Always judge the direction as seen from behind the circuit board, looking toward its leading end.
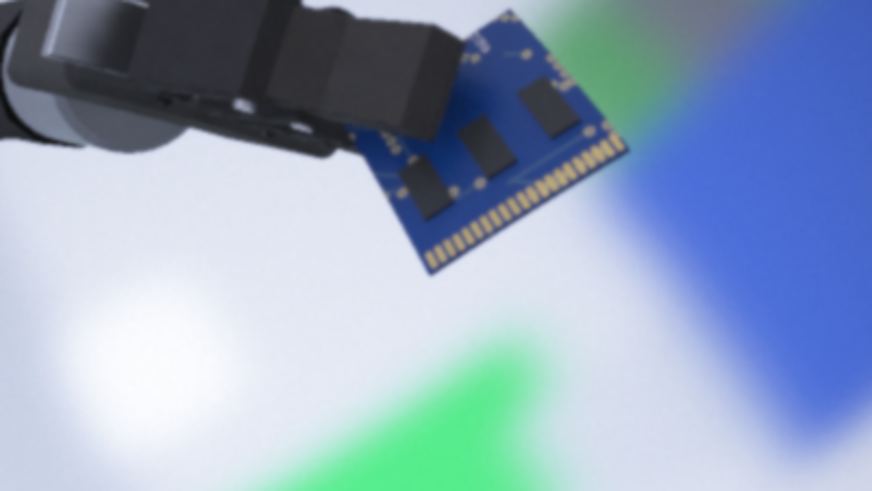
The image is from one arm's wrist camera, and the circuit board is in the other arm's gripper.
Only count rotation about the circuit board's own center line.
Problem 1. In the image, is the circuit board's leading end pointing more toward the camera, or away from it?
toward

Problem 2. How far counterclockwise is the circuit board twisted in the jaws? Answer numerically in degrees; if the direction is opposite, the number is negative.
19
